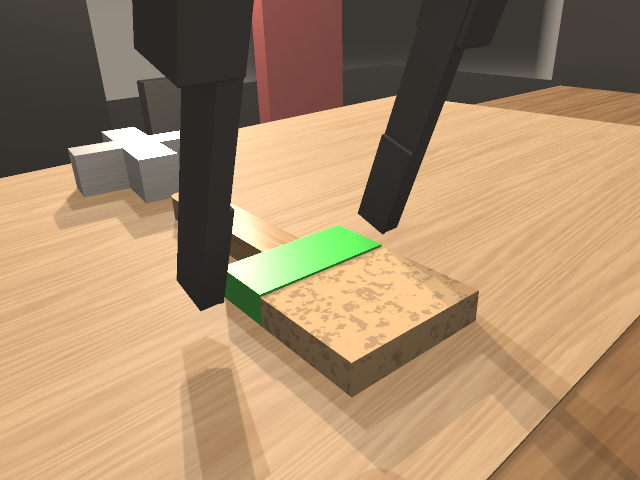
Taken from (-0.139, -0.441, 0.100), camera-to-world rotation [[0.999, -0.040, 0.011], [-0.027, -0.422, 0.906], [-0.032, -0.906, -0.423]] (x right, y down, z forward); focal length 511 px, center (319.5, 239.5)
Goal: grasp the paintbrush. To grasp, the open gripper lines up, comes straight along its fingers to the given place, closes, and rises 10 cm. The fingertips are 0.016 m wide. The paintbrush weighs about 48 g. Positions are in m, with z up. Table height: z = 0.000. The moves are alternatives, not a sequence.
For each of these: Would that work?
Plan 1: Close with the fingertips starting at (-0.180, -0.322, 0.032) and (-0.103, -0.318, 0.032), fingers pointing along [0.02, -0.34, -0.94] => No.
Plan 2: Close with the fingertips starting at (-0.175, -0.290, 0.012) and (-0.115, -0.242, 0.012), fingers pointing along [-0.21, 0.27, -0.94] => Yes.
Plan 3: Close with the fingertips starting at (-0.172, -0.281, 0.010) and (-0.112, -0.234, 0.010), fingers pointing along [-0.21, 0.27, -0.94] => Yes.
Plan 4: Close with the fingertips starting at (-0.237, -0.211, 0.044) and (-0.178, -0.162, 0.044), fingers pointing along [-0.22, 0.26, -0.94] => No.
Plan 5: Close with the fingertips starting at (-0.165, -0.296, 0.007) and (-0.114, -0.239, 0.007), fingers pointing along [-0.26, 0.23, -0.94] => Yes.
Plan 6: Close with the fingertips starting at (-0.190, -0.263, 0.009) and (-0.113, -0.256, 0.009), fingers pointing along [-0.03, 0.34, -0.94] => No.
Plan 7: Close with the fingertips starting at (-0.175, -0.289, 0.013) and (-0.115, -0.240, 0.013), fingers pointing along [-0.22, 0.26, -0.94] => Yes.
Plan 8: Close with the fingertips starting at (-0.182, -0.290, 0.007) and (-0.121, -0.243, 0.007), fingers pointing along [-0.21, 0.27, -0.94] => Yes.
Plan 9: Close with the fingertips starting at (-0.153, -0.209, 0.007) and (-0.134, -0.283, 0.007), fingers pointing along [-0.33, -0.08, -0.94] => No.
